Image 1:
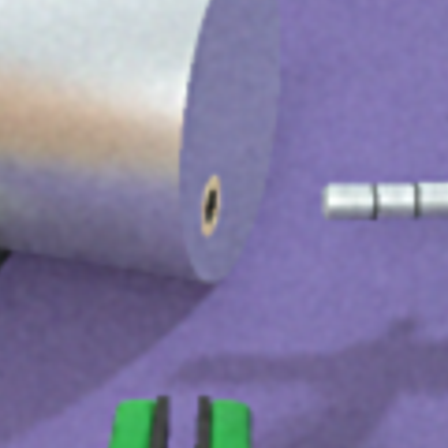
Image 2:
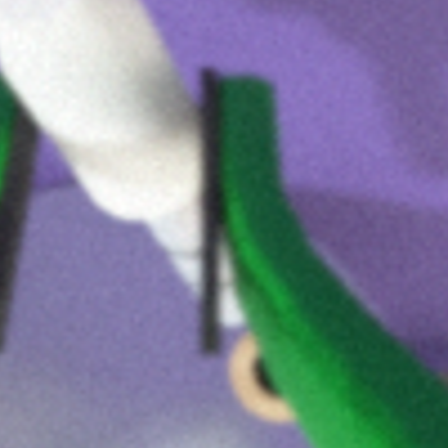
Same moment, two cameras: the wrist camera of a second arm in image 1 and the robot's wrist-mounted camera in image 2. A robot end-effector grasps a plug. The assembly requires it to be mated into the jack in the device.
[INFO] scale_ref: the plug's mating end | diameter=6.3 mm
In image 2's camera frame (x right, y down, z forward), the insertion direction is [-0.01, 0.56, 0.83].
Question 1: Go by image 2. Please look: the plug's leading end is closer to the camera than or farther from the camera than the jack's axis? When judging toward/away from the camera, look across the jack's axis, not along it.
Closer

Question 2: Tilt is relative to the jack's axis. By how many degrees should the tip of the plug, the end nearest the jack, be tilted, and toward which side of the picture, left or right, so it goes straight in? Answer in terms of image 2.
16.0° to the left

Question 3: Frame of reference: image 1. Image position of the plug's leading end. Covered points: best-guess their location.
(322, 203)

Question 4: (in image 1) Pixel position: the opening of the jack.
(210, 206)

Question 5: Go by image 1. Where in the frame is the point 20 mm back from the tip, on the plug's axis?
(431, 200)

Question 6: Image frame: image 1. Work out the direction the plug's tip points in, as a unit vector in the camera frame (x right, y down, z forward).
[-1.00, 0.02, 0.05]

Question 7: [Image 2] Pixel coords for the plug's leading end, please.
(237, 297)

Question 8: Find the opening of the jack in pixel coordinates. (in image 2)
(283, 370)

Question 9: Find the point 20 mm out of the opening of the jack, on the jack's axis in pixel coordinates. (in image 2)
(294, 294)

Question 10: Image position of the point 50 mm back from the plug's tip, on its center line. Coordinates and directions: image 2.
(69, 31)

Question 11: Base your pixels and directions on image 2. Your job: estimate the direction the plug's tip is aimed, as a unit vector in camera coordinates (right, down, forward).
[0.27, 0.54, 0.79]

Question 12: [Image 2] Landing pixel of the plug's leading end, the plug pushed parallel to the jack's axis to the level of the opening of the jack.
(232, 372)

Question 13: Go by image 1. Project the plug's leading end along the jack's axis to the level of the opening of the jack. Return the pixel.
(219, 188)

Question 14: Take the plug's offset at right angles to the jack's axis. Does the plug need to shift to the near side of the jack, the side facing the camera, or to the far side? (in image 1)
near

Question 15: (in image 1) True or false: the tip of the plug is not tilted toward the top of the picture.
True

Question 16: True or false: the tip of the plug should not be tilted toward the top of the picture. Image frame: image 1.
False
